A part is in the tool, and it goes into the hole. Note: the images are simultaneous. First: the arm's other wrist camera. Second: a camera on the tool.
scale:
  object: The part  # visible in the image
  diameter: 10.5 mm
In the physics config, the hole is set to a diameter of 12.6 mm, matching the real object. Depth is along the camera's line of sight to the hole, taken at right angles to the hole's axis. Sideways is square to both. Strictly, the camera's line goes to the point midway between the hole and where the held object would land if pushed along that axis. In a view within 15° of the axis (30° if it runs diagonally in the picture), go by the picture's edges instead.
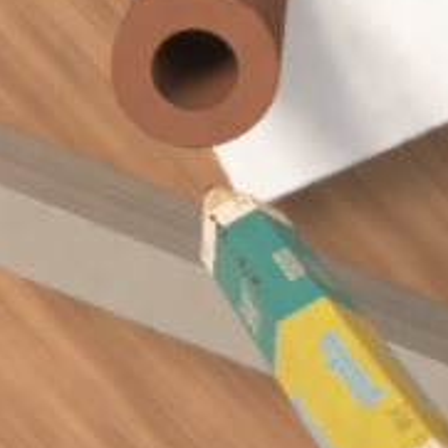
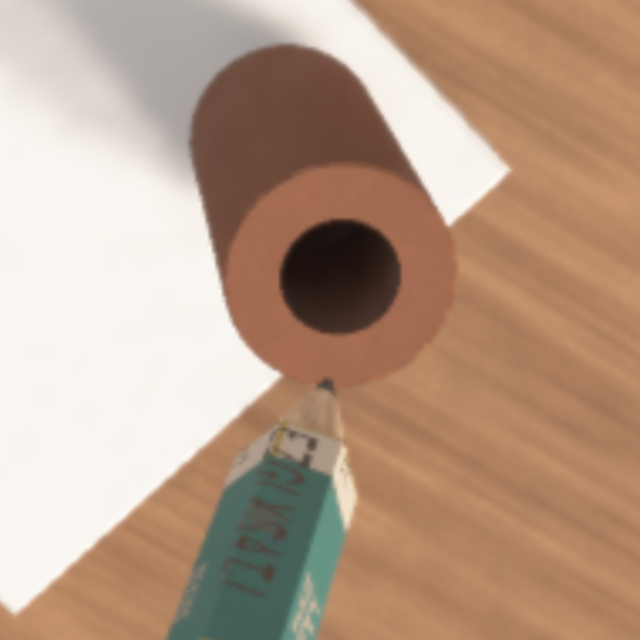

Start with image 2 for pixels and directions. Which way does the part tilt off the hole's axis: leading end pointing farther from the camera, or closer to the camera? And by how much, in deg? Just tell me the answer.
3° closer

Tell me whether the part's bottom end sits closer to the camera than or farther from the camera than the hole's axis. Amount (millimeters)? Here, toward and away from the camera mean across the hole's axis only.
3.3 mm closer

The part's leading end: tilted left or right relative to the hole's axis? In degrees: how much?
16° right

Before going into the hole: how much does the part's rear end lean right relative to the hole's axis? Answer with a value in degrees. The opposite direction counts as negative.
-16
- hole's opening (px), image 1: [194, 70]
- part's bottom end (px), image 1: [209, 189]
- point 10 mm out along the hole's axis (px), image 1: [189, 91]
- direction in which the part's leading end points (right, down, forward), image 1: [-0.34, -0.21, 0.92]
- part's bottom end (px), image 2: [327, 383]
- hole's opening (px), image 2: [340, 277]
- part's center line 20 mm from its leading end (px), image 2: [292, 488]
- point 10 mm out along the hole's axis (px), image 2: [350, 304]
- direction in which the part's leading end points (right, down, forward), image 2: [0.27, -0.44, 0.86]
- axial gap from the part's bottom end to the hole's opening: 39.9 mm
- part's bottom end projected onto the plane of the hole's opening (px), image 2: [287, 264]
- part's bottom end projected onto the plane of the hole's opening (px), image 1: [228, 90]

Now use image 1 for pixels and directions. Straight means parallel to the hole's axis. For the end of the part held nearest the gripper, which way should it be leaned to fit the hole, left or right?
left

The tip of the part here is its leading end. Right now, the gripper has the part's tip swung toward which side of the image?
Left
